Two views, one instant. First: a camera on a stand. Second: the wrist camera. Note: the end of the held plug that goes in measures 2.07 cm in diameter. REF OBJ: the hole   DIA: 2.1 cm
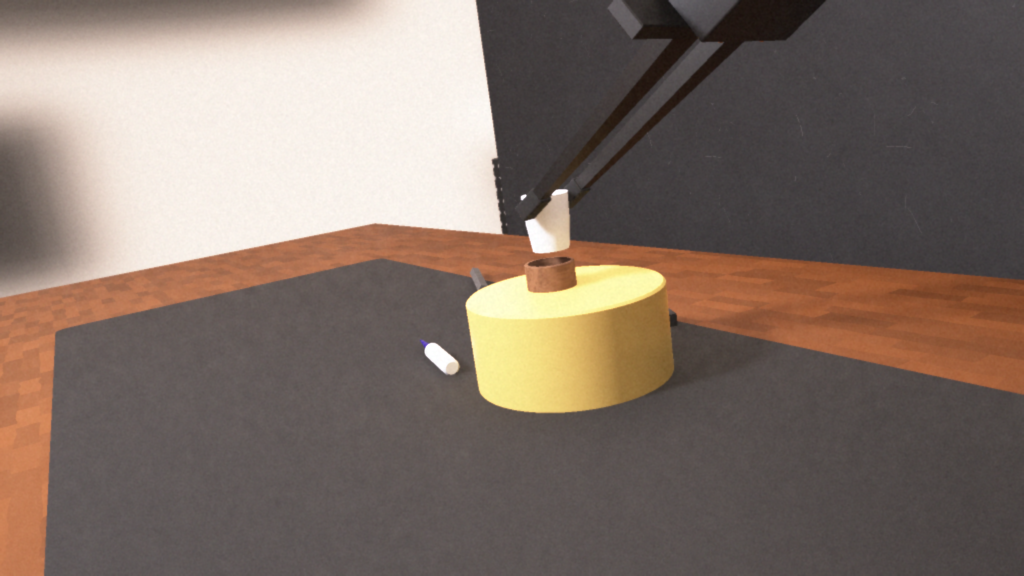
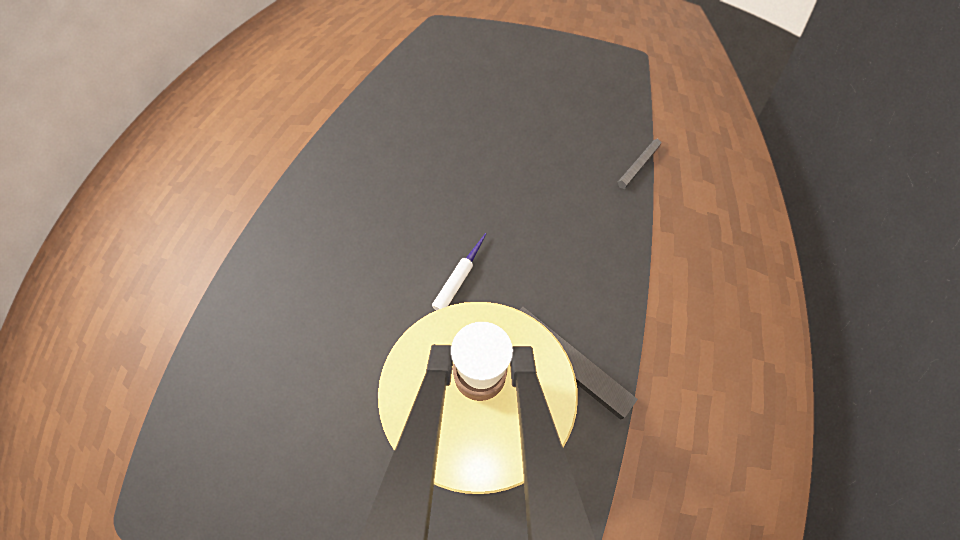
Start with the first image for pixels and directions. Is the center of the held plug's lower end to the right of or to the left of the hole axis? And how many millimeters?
Right, 2 mm
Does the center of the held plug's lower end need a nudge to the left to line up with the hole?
Yes
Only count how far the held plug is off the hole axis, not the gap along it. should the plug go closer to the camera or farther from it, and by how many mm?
farther from the camera, 1 mm
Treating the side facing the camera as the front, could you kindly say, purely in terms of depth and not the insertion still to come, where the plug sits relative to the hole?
In front of it
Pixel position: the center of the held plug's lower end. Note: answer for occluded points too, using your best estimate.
(551, 248)
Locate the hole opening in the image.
(549, 261)
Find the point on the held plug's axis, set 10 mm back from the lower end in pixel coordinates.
(548, 228)
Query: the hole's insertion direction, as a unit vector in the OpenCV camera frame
[0.14, 0.97, 0.22]
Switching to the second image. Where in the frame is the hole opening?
(480, 368)
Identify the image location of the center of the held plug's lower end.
(481, 369)
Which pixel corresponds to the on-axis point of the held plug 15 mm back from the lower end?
(481, 359)
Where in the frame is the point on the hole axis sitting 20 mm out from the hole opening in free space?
(480, 355)
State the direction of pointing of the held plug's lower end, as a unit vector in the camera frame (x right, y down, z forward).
[0.00, 0.50, 0.86]
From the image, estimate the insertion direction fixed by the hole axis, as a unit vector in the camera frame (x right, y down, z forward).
[0.00, 0.50, 0.86]
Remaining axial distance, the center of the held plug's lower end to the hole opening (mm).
6 mm
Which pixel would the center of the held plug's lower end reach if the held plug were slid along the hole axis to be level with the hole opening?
(481, 373)
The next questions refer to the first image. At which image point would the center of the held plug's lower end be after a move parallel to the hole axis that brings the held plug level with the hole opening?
(552, 261)
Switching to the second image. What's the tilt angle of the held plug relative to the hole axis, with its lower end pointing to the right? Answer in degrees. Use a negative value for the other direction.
0
